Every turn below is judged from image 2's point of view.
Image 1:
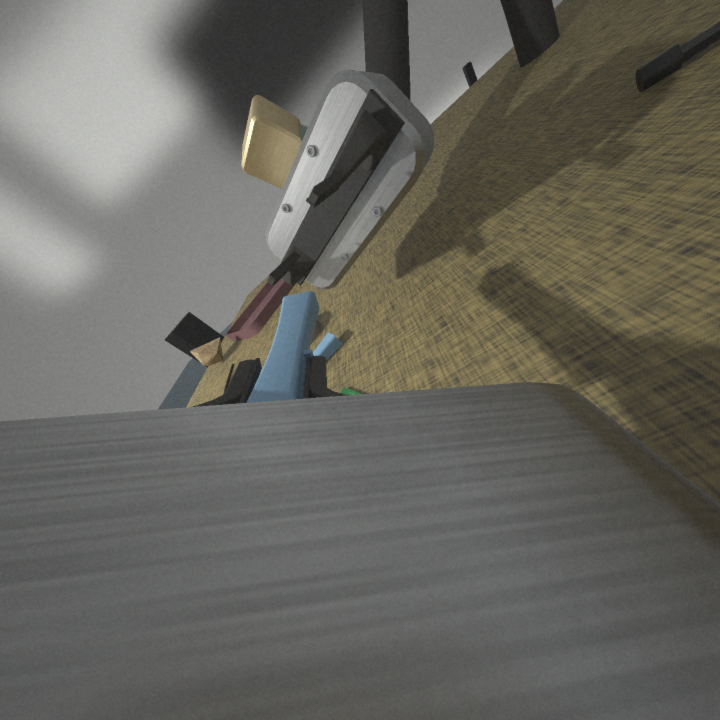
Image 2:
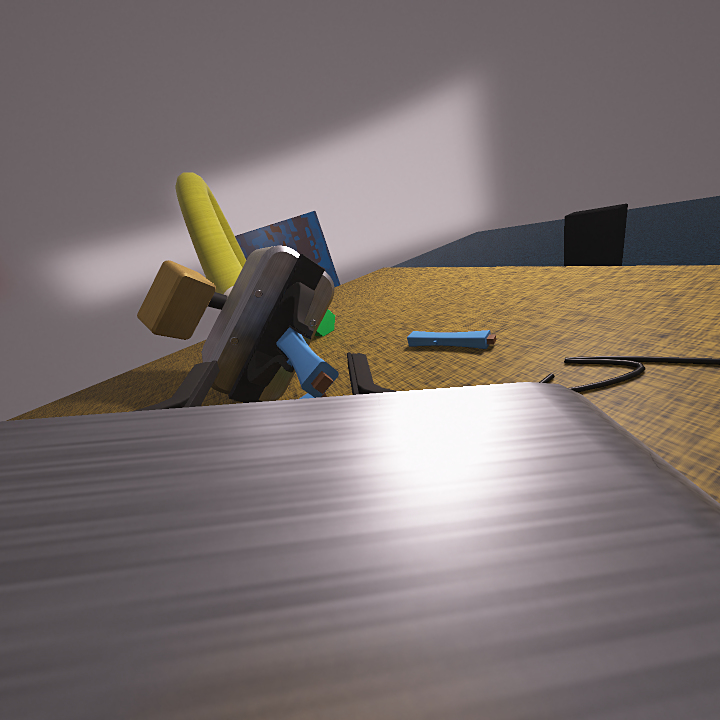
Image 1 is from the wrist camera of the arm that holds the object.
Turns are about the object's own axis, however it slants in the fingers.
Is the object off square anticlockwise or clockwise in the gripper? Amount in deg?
clockwise, 12.2 degrees
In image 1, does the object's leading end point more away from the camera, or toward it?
away
